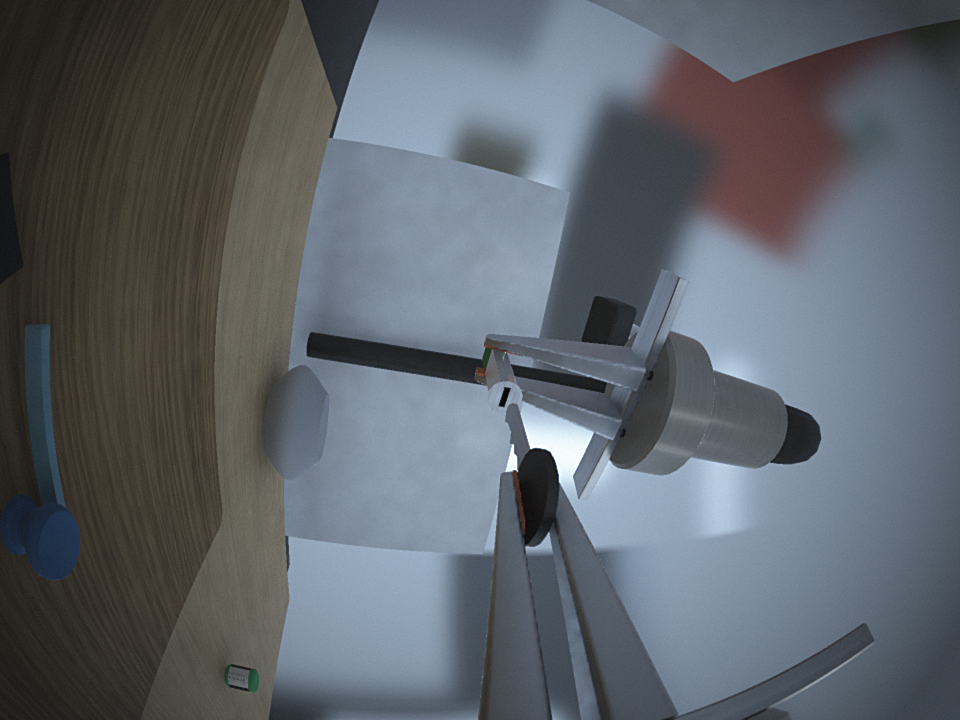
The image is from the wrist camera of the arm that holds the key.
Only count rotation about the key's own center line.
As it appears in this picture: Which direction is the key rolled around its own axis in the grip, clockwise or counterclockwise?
clockwise
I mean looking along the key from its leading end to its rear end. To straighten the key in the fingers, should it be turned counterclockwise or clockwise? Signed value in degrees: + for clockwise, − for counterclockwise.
21
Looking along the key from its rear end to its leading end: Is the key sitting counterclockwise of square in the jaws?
no
